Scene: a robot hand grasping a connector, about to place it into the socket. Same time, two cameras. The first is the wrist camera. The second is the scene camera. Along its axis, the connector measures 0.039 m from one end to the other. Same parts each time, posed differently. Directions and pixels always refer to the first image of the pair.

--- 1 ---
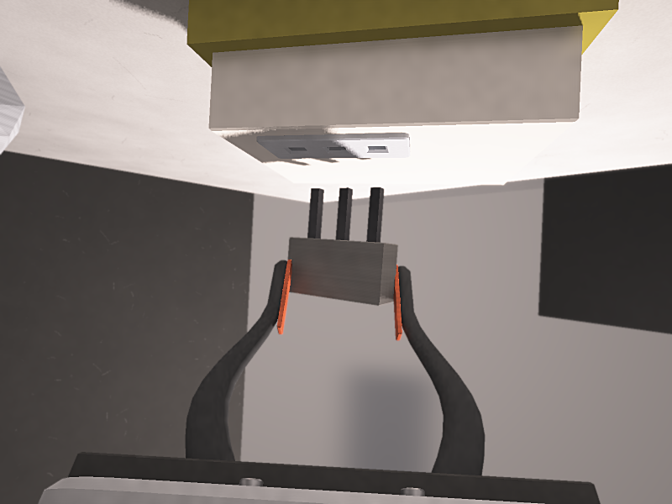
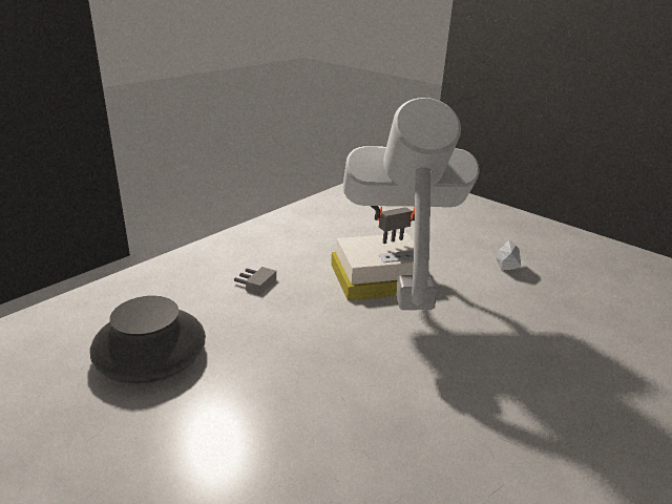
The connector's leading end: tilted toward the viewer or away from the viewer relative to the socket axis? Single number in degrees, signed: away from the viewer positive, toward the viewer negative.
-1
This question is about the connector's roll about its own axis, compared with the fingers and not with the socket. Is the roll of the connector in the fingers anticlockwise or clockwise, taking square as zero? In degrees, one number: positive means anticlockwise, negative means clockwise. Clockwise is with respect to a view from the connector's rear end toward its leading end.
28
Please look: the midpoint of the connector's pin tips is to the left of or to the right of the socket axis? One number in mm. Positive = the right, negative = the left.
4.0
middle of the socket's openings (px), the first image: [335, 150]

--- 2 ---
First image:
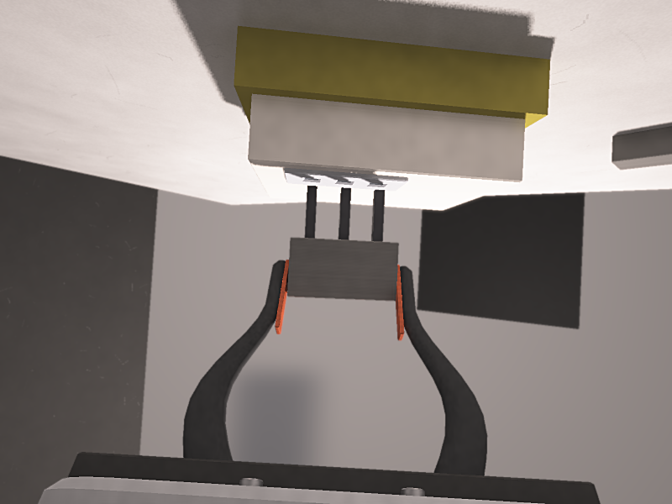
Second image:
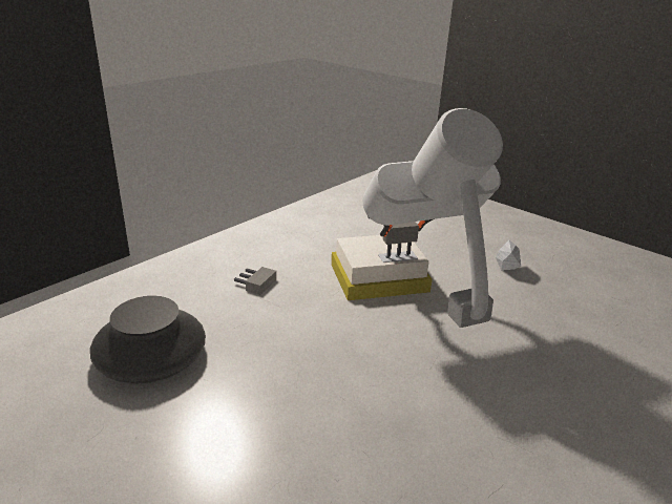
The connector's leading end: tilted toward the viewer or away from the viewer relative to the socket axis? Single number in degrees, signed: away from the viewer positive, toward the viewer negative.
-1
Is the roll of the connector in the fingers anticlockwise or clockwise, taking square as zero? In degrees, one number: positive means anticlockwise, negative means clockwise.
-5
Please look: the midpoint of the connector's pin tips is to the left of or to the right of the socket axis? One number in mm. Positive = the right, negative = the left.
0.7
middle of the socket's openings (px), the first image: [344, 182]

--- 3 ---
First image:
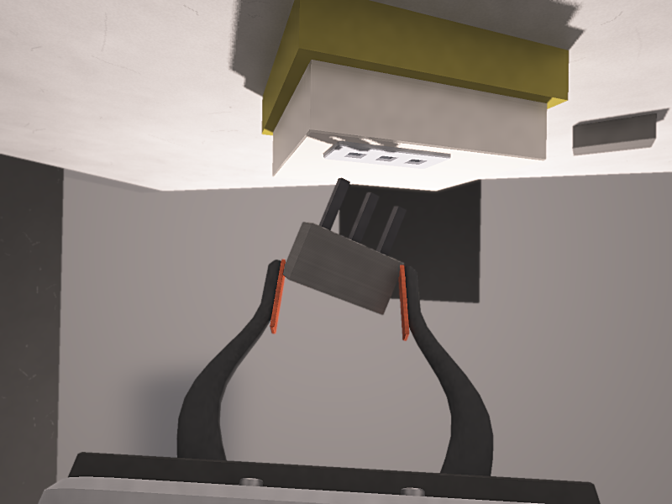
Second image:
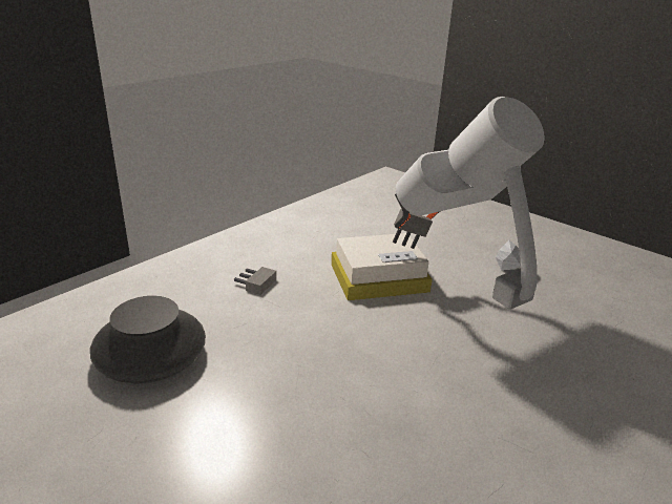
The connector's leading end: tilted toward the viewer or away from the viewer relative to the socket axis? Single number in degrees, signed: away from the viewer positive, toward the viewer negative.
4
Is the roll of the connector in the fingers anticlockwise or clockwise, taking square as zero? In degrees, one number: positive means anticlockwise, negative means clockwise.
-21
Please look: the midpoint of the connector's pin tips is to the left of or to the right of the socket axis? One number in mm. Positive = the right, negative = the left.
-4.5
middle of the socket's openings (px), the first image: [386, 158]

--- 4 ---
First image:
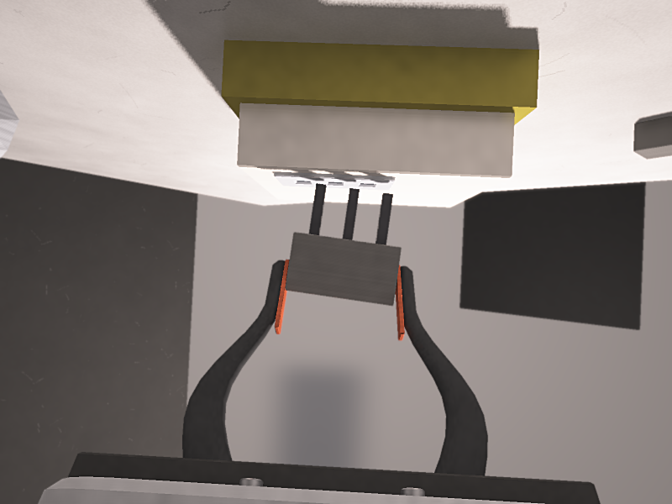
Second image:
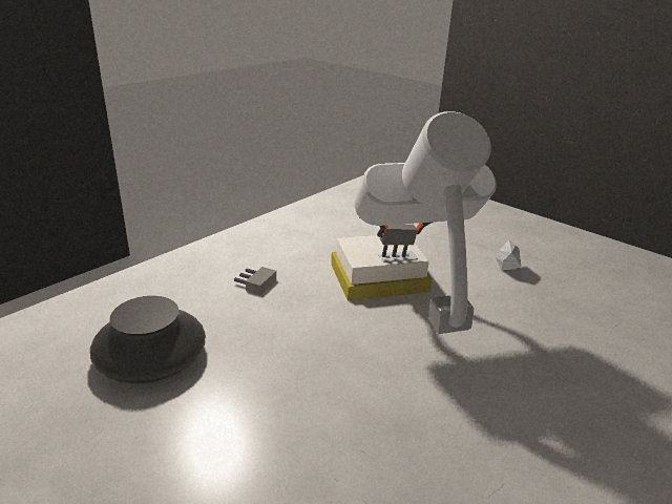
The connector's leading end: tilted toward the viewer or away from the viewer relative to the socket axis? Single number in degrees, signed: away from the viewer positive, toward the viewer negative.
2
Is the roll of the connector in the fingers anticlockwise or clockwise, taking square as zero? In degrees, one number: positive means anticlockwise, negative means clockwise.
0
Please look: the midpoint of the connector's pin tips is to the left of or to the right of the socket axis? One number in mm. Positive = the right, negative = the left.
7.3
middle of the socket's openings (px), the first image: [334, 183]

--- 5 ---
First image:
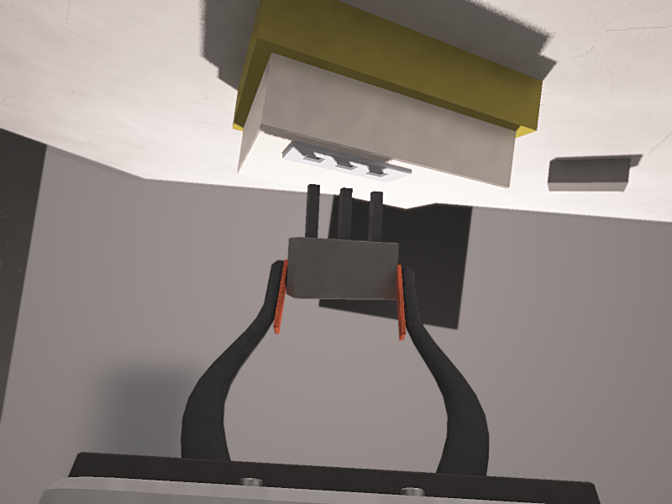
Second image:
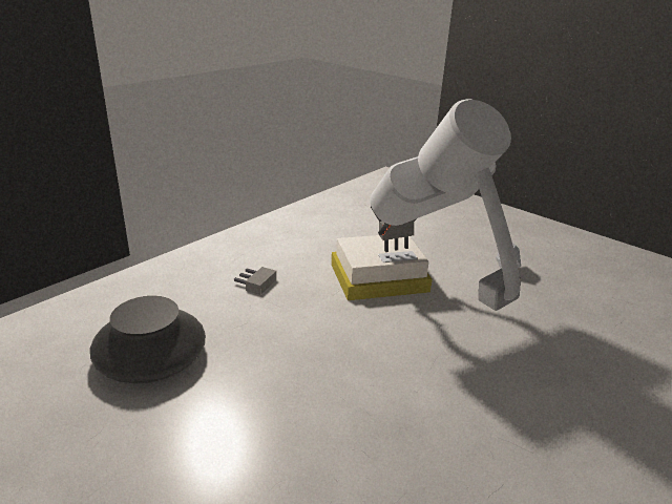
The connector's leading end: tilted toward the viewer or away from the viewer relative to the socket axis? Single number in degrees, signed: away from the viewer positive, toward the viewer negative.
-2
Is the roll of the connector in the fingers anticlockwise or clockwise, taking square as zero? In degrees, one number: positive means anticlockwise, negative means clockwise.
-20
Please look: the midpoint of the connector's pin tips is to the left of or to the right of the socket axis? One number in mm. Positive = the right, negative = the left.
1.0
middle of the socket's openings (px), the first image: [346, 166]

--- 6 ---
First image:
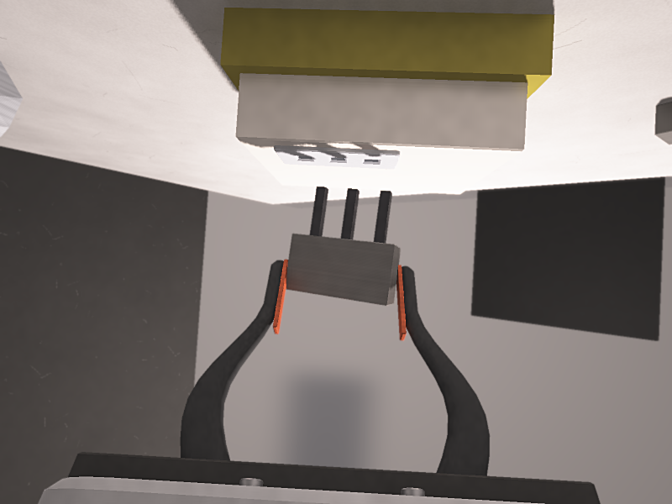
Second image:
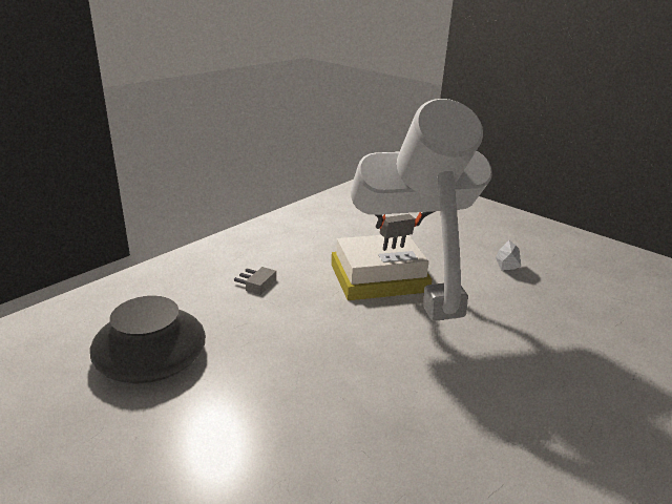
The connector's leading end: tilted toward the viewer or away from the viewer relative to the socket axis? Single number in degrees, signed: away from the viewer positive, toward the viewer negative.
1
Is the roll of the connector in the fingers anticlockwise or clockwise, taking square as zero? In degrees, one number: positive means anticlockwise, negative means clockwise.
18
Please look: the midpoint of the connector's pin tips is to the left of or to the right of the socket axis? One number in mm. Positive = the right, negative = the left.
6.4
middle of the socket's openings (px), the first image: [337, 160]
